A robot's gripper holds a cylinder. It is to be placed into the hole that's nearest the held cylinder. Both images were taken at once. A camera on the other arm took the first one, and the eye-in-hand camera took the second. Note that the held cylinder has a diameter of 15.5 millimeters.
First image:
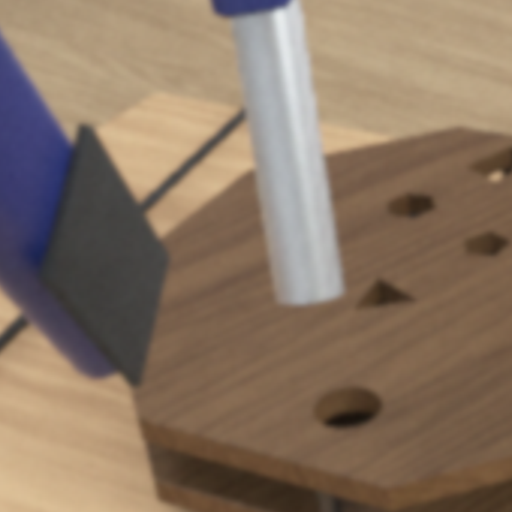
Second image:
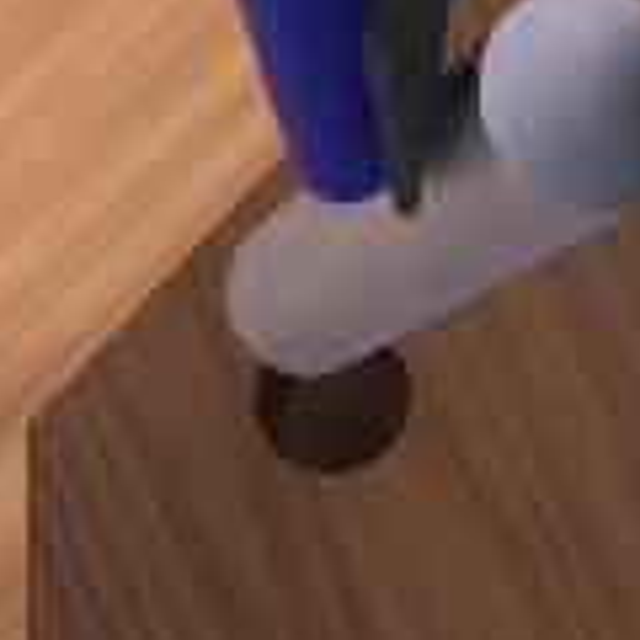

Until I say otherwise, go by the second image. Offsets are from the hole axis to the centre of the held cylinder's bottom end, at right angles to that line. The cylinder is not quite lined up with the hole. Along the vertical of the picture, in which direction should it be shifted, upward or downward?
Downward
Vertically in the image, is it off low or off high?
High
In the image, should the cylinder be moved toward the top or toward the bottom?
Bottom
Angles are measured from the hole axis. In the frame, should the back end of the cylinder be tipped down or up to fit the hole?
up
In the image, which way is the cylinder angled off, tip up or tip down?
Tip up
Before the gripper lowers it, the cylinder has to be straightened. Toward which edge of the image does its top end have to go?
Left
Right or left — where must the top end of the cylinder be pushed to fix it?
It must be pushed to the left.
